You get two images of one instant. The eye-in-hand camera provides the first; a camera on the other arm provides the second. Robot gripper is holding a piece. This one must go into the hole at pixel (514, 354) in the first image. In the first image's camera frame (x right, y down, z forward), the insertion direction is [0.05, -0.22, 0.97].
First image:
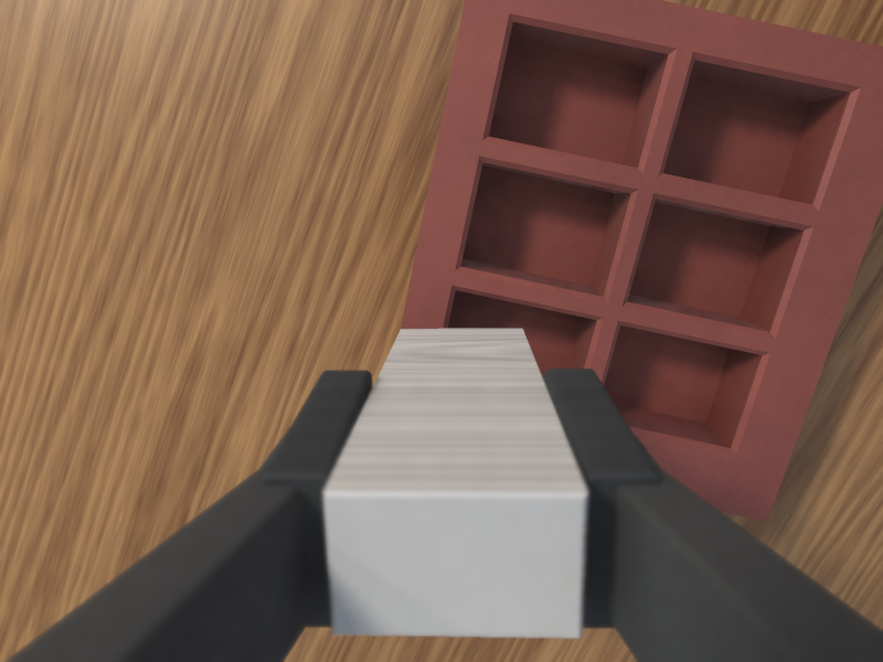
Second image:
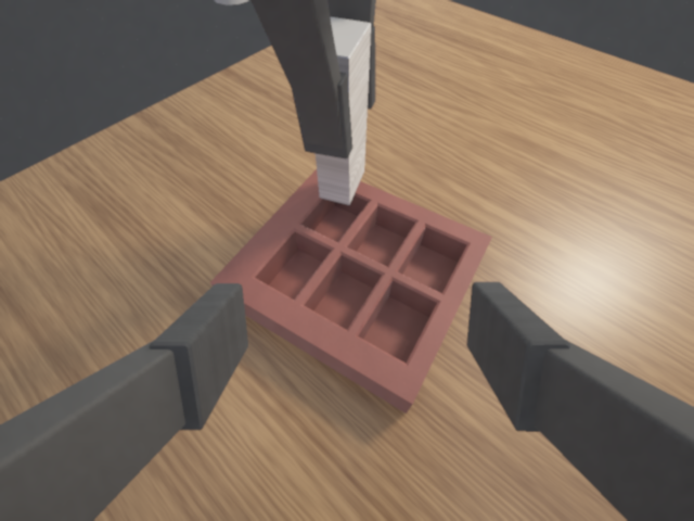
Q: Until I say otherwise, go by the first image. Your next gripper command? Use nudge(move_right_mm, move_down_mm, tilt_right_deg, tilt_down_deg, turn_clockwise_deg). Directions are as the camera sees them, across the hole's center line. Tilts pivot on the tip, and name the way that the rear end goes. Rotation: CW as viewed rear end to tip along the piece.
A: nudge(12.3, -0.2, -1, 0, 13)
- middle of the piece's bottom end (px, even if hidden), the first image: [461, 364]
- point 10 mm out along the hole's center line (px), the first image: [517, 366]
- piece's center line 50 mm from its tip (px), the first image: [458, 459]
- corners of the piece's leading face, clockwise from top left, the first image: [402, 330], [520, 329], [519, 398], [404, 399]
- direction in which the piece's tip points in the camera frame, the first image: [0.04, -0.22, 0.97]
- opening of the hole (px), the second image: [335, 211]
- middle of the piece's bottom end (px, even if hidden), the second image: [342, 184]
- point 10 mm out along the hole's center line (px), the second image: [334, 198]
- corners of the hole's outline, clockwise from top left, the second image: [333, 184], [369, 200], [337, 241], [300, 223]
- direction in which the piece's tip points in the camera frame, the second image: [0.01, 0.54, 0.84]
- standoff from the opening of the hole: 9 mm
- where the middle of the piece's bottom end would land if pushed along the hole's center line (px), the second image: [342, 195]
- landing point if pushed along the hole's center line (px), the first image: [462, 354]
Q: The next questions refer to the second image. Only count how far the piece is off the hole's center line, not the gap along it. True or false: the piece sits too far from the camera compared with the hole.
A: True
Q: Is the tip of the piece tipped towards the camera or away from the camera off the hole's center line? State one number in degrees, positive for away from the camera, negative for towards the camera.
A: 1
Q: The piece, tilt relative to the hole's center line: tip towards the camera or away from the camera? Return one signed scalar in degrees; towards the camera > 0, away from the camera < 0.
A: -1
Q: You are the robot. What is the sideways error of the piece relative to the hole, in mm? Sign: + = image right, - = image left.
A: +4 mm
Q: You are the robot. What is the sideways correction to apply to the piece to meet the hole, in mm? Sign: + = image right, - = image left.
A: -4 mm
